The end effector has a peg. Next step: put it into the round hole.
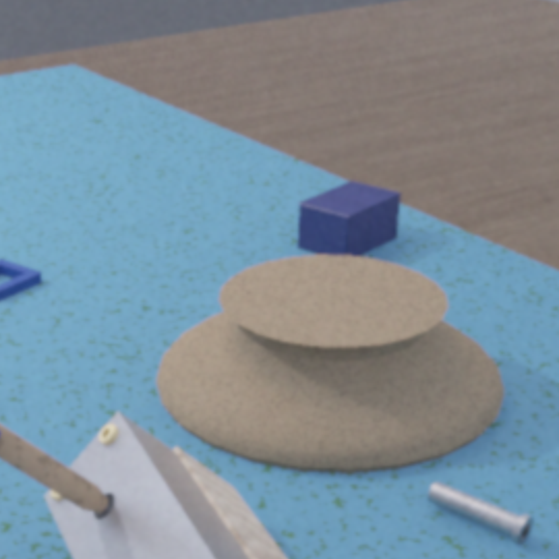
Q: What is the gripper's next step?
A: It's lined up and straight, so push it straight in.
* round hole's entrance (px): (104, 506)
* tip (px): (101, 504)
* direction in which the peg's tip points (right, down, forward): [0.69, 0.45, 0.57]
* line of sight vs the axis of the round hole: 57°
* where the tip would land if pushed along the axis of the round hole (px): (104, 506)
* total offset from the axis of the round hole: 0 mm
